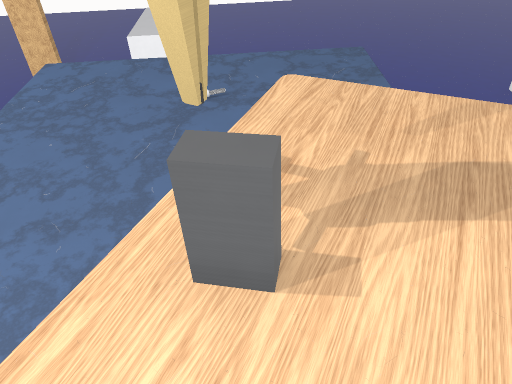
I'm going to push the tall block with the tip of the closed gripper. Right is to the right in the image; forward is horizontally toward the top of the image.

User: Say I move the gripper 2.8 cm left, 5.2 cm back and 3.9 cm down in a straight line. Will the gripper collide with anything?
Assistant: No
